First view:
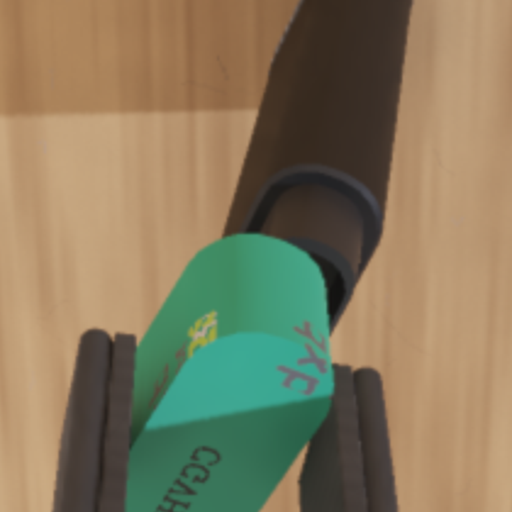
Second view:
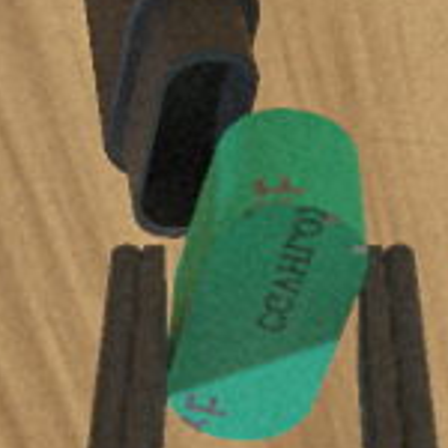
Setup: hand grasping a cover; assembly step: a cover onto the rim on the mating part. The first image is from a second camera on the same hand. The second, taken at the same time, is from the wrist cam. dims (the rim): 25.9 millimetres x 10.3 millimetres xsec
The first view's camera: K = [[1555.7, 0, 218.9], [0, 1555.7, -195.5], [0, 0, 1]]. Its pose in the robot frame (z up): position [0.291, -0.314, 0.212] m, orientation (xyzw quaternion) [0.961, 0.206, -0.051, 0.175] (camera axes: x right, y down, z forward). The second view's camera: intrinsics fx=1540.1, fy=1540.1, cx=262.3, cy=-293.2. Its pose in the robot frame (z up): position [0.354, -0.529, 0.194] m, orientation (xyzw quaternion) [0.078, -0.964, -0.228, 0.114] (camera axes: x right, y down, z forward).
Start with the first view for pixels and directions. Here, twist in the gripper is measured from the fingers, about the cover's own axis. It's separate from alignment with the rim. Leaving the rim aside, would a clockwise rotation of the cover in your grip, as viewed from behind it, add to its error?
Yes
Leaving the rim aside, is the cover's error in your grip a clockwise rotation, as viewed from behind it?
Yes
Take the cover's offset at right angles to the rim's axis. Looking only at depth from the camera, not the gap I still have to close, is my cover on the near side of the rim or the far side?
It's on the near side.
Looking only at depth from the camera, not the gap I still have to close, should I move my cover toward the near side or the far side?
Toward the far side.
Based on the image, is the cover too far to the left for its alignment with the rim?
Yes
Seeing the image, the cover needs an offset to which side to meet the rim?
The right
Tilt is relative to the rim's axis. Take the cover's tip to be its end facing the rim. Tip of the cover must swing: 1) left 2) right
2
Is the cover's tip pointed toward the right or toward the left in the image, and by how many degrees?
Toward the left, 11°
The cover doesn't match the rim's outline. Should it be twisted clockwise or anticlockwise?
anticlockwise
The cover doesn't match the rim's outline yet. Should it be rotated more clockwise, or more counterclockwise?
It should be rotated more counterclockwise.
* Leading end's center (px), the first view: (215, 345)
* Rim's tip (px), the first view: (275, 335)
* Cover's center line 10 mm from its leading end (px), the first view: (215, 421)
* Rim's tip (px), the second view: (195, 146)
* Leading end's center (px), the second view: (264, 223)
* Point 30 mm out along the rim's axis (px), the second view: (245, 388)
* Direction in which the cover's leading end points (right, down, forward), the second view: [0.00, -0.41, 0.91]
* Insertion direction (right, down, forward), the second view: [-0.18, -0.46, 0.87]
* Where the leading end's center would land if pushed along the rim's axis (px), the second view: (249, 164)
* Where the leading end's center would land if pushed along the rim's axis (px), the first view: (229, 294)
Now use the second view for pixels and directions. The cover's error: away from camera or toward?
Away from the camera.
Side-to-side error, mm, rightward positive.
5 mm
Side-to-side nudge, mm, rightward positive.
-5 mm
